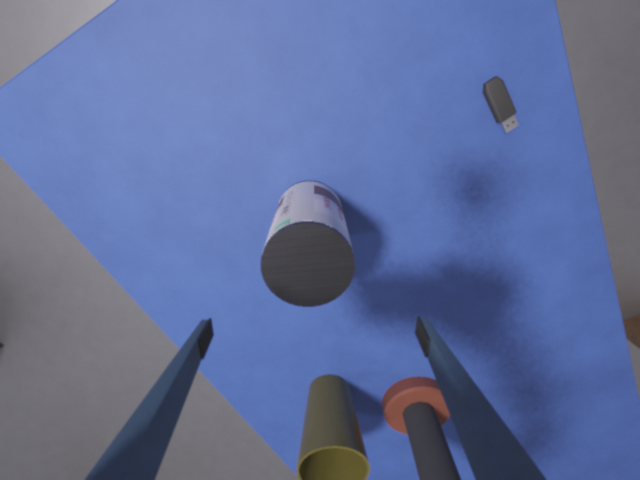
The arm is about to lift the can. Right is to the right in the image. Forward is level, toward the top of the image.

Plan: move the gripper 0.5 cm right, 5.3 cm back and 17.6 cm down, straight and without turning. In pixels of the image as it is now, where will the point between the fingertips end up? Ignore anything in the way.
(319, 260)

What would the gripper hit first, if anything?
The can
